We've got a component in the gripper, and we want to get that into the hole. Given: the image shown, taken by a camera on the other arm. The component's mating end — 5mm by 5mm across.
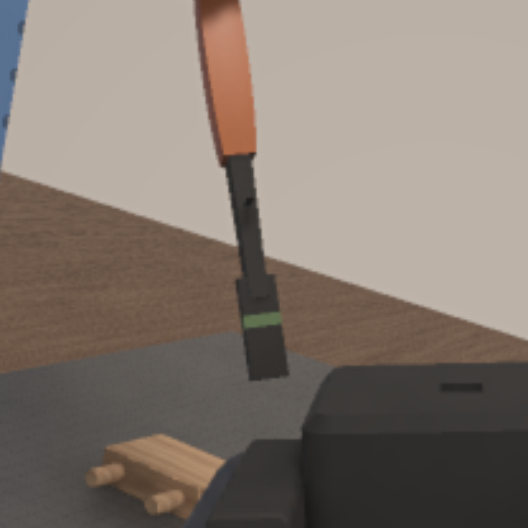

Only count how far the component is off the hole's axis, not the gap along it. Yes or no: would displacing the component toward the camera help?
Yes

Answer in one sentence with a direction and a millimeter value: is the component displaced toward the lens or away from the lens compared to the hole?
It is displaced 6.5 mm away from the lens.

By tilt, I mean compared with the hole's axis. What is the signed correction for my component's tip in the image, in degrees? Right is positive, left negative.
-6°

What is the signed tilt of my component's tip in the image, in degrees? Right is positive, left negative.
6°

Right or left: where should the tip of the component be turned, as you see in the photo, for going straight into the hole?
left

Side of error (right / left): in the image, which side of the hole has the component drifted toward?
Left

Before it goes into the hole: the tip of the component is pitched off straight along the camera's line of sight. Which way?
Toward the lens
